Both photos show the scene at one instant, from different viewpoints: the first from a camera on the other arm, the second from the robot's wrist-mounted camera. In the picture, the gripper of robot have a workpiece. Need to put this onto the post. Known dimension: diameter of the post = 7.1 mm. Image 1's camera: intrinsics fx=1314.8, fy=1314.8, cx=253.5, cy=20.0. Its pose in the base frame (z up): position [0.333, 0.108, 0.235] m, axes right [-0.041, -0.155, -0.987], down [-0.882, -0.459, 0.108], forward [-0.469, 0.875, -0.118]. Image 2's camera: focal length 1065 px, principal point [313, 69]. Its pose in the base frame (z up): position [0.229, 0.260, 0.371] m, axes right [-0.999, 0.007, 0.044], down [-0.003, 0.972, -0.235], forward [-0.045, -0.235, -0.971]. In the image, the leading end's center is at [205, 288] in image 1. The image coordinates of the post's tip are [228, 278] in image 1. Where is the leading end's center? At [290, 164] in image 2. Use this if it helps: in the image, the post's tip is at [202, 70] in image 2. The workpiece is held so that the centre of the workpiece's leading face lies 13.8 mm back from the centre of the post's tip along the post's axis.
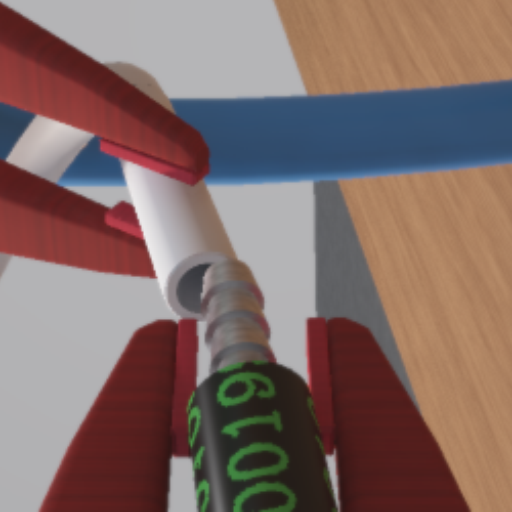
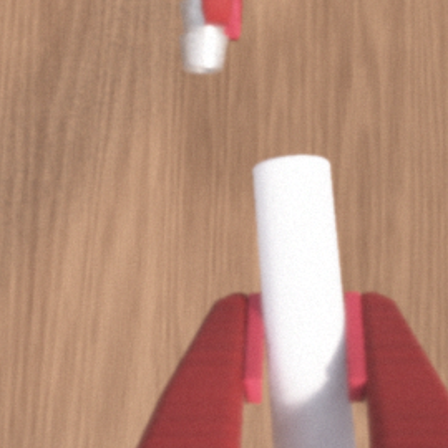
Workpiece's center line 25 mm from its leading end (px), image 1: [168, 190]
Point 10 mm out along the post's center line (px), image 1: [219, 225]
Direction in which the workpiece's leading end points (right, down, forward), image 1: [0.24, 0.38, -0.89]
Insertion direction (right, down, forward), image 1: [0.12, 0.46, -0.88]
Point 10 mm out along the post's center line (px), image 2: [201, 139]
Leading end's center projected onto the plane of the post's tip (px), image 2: [290, 67]
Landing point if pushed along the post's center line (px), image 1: [215, 364]
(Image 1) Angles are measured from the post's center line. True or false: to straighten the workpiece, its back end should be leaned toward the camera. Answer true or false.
true
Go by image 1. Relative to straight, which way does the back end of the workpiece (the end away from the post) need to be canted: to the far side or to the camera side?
Camera side
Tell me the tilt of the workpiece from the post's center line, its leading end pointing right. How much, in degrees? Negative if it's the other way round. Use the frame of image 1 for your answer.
7
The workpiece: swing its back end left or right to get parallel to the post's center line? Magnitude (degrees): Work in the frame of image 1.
Right, 7°
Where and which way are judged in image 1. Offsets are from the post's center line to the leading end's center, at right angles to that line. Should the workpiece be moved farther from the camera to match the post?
No
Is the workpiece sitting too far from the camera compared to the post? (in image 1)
Yes
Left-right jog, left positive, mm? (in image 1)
-3 mm
